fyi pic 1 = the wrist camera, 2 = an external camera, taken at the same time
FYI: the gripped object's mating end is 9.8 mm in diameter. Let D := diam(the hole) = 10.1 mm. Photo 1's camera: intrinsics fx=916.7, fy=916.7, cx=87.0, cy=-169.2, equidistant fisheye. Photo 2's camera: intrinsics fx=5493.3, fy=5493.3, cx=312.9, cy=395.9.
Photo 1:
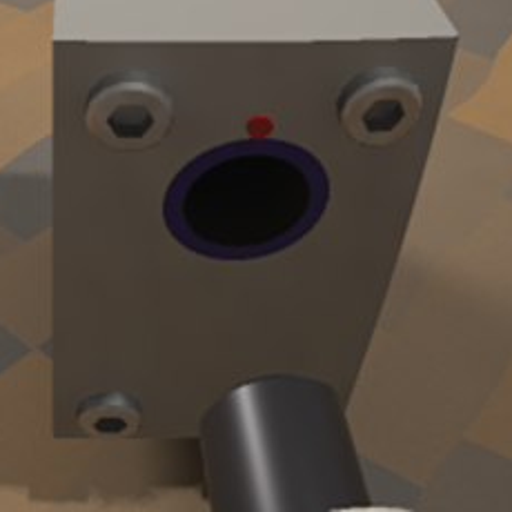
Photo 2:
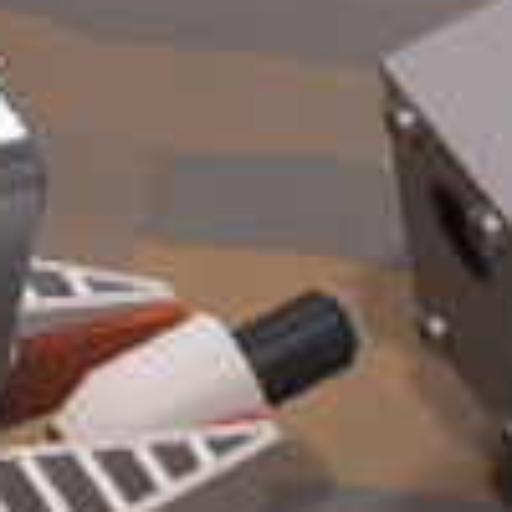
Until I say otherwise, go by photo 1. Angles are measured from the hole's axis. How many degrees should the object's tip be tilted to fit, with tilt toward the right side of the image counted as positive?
2°
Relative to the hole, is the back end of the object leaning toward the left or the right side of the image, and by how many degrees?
Toward the right side, 2 degrees
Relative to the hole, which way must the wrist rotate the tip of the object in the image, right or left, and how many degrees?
Right, 2 degrees
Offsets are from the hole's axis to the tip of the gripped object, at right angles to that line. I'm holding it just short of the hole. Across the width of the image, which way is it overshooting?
To the left.
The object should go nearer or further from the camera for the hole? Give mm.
Nearer, 5 mm.
